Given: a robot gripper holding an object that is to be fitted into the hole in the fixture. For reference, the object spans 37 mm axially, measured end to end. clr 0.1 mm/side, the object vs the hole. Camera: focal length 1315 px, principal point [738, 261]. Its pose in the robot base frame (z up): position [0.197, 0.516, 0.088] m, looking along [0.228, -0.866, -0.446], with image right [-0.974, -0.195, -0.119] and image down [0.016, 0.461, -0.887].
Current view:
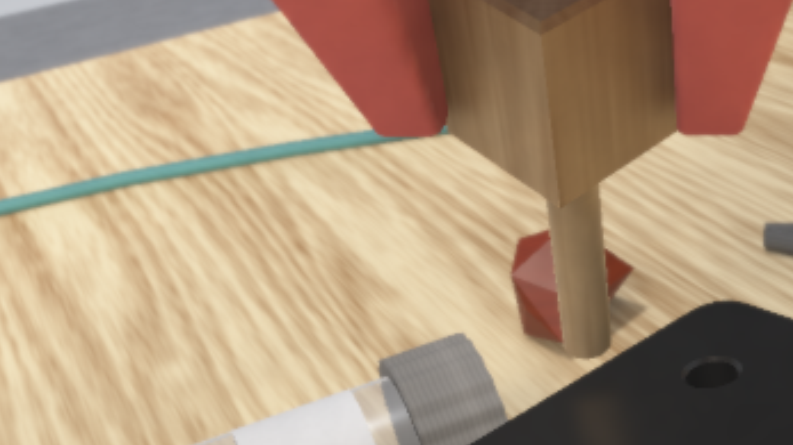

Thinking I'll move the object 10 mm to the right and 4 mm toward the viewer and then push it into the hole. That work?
Not yet. Tilt the object's rear end 4.5° to the left and 19.1° away from the viewer, pivoting on its tip. Then make that move, and push it straight in.

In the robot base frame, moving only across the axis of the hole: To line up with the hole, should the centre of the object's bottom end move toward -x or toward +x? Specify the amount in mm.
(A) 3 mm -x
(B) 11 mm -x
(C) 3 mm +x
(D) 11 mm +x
B

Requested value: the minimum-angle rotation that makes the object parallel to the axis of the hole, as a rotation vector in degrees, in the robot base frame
[16, 11, 0]

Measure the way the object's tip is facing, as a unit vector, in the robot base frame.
[0.19, -0.28, -0.94]

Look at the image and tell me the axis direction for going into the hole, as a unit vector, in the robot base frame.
[0.00, 0.00, -1.00]
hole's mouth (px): [711, 371]
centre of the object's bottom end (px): [587, 340]
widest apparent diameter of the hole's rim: 53 px
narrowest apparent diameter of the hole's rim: 27 px
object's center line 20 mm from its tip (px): [569, 158]
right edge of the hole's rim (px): [737, 366]
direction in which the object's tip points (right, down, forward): [-0.01, 0.71, 0.71]
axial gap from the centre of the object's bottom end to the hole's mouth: 3 mm
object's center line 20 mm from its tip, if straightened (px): [543, 117]
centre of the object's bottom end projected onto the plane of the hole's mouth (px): [592, 366]
